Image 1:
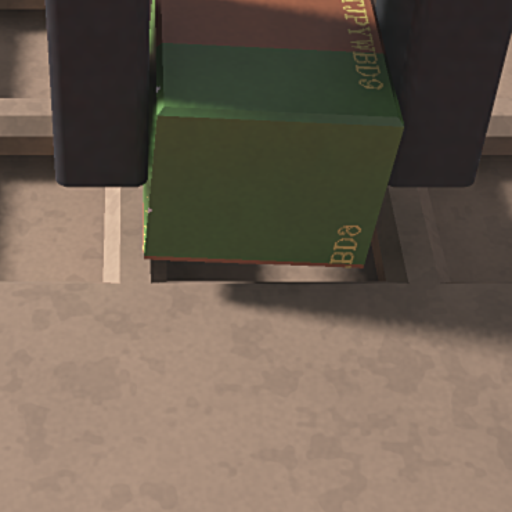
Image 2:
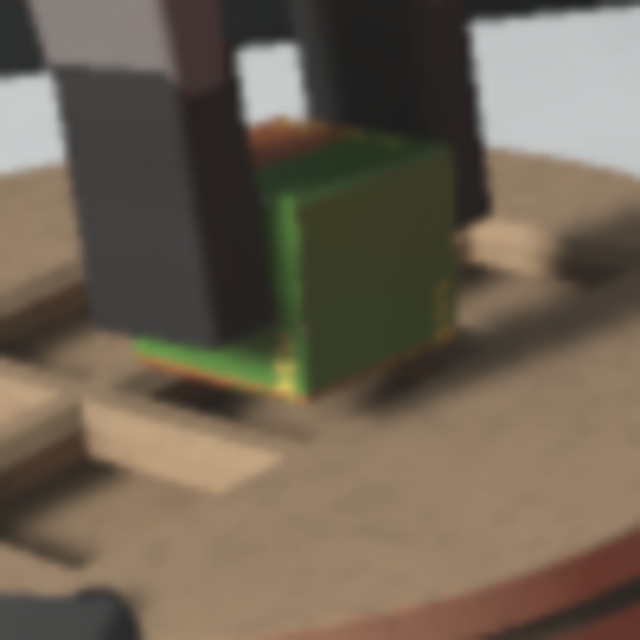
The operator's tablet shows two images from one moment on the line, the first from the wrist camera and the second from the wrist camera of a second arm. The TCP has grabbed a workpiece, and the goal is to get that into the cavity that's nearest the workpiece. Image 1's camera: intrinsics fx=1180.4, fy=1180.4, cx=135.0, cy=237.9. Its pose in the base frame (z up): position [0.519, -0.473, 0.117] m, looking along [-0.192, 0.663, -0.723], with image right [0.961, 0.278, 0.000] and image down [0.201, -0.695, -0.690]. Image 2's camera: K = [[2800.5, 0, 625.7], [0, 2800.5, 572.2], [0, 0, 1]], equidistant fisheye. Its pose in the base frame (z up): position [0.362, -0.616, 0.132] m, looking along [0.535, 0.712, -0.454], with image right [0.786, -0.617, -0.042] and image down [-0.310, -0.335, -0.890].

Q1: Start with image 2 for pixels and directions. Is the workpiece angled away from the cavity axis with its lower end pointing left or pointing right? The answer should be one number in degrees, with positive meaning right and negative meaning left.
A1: -2

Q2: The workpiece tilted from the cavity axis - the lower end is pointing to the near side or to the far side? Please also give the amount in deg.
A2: 3° to the near side

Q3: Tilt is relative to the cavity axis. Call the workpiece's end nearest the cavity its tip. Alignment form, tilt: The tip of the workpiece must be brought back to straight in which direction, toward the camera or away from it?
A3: The tip must be brought back 3° away from the camera.

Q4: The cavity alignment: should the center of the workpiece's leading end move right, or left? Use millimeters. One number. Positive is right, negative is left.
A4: -0.2

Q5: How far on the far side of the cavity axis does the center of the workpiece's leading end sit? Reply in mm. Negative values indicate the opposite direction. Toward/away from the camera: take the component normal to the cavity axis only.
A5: -5.0

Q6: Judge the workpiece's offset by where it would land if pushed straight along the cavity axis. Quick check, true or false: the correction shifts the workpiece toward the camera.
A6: False

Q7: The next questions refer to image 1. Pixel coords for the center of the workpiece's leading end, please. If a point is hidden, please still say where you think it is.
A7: (245, 191)

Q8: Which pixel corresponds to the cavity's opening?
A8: (269, 193)

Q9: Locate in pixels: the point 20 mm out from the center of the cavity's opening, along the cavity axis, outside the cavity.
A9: (284, 66)

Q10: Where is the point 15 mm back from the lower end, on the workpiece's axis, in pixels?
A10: (262, 94)

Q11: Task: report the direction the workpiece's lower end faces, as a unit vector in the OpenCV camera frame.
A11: [-0.06, 0.69, 0.72]

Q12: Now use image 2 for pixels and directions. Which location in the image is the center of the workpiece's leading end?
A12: (297, 352)

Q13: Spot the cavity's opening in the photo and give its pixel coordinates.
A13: (297, 367)

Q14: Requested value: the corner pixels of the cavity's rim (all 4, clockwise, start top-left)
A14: (132, 385), (288, 308), (462, 350), (306, 433)

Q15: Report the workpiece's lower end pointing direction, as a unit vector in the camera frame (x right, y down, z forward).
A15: [0.01, 0.91, 0.41]

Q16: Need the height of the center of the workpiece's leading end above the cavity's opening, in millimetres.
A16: 3.8

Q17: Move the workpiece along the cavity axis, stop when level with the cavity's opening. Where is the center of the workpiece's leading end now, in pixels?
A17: (300, 384)

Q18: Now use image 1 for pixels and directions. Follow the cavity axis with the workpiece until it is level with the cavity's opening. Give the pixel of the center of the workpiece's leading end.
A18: (243, 214)
